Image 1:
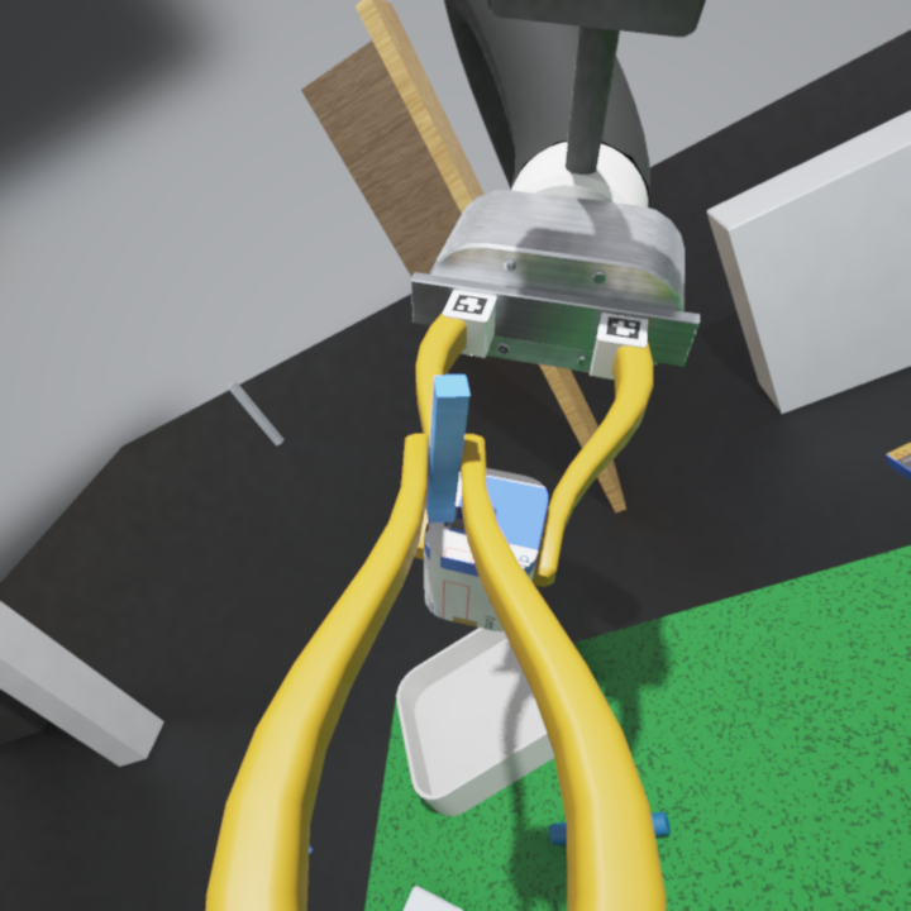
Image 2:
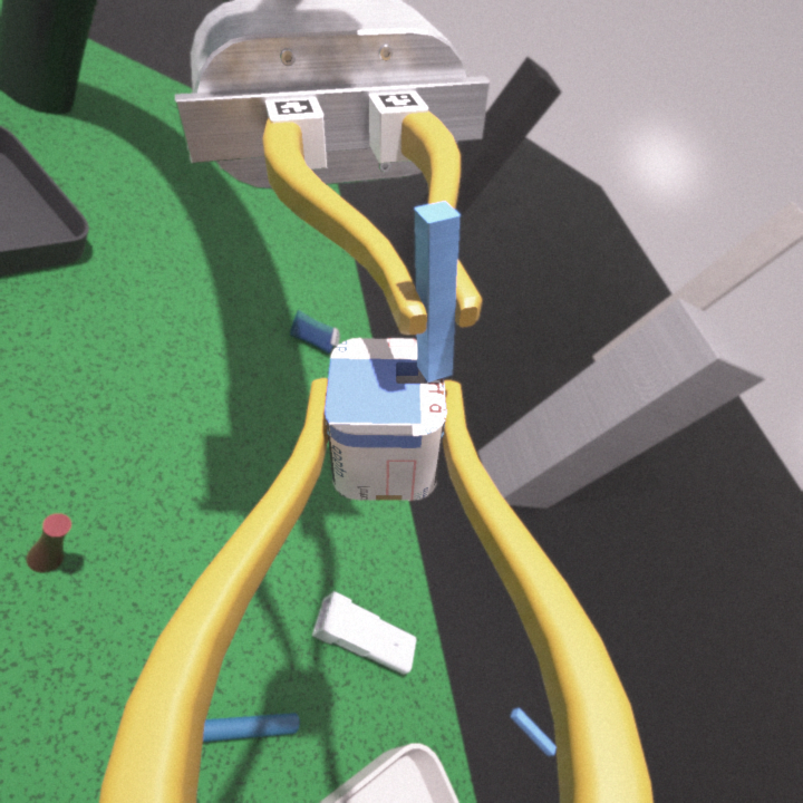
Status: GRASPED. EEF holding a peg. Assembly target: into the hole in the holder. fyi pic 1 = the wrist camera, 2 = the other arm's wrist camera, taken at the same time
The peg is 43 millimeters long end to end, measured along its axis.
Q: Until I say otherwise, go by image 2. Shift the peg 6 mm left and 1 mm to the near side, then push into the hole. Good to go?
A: Not yet. Swing the peg's tail end 3.8 degrees right, pivoting on its leading end. Roll it 22.1 degrees clockwise, as seen from its tail end. Then make that move, and push it straight in.
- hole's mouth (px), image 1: (461, 518)
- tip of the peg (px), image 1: (439, 511)
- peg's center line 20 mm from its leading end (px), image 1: (444, 460)
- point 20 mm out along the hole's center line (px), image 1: (464, 464)
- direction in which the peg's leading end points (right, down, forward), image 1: [-0.08, 0.69, 0.72]
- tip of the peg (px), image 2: (434, 369)
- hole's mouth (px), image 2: (411, 372)
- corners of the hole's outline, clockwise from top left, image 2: (395, 362), (426, 362), (427, 384), (395, 383)
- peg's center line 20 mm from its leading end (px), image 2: (435, 306)
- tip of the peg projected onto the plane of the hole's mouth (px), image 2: (434, 372)
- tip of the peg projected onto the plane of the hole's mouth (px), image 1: (439, 514)
